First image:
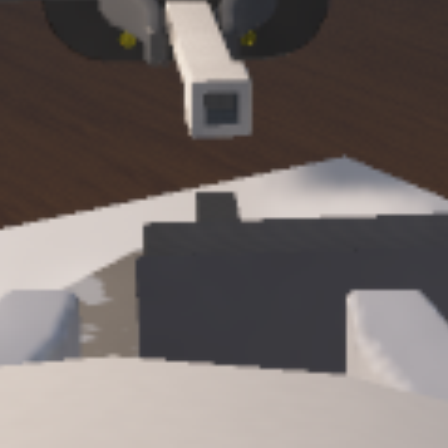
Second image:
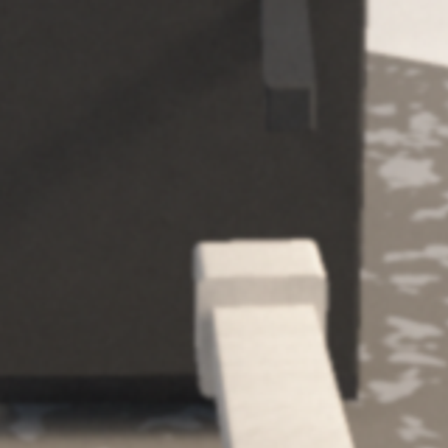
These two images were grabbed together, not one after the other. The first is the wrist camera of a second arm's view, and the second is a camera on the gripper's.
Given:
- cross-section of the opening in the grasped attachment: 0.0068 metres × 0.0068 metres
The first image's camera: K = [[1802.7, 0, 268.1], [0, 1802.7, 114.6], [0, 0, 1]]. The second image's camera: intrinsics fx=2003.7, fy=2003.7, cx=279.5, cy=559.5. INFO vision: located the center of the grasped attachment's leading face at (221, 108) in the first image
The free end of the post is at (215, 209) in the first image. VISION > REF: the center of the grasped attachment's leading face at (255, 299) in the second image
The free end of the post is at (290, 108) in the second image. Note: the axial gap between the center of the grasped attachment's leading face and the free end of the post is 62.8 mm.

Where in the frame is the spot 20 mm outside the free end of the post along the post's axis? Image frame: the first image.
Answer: (208, 172)
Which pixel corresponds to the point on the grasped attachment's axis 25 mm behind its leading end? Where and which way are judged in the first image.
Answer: (207, 69)
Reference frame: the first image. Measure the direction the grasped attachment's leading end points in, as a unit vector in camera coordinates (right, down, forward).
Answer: [0.15, 0.33, -0.93]
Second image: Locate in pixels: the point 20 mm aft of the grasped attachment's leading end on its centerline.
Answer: (269, 368)
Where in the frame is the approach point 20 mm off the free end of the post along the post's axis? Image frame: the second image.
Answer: (293, 157)
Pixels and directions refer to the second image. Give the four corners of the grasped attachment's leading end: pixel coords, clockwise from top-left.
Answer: (194, 242), (315, 240), (314, 354), (196, 357)
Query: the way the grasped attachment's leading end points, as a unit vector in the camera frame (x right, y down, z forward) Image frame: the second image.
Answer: [-0.08, -0.44, 0.90]
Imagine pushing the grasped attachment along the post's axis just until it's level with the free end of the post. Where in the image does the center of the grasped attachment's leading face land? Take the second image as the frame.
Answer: (252, 114)
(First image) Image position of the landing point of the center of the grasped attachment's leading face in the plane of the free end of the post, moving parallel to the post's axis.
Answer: (244, 213)
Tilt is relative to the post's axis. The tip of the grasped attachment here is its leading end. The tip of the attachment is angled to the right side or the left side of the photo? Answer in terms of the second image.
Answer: It is angled to the left side.
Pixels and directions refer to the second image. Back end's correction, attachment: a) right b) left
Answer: b
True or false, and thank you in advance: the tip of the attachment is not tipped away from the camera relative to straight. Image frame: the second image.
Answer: False
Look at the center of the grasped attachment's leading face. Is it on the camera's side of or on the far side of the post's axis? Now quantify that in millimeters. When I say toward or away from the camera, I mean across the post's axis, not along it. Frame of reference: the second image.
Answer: 0.6 mm to the far side
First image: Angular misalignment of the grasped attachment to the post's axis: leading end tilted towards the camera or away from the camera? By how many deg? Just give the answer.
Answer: 4° away
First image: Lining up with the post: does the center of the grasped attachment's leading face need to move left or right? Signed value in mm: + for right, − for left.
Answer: -4.7
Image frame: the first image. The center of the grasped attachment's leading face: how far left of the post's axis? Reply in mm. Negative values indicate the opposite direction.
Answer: -4.7
